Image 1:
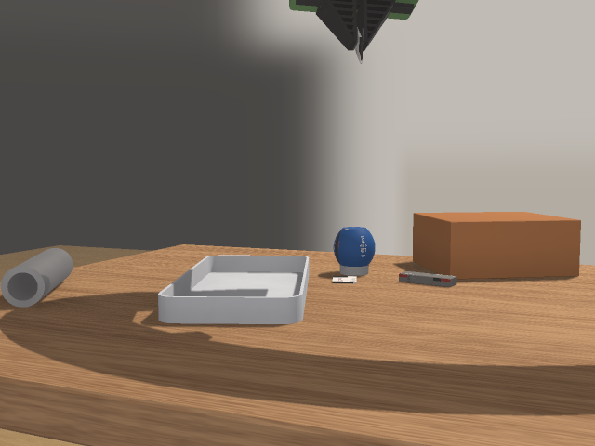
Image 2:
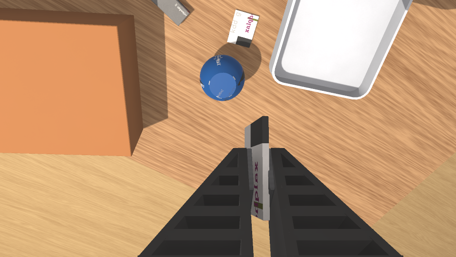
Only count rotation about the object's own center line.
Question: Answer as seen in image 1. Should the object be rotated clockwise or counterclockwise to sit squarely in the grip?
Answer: clockwise
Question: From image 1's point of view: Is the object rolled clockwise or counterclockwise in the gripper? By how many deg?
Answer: 10° counterclockwise
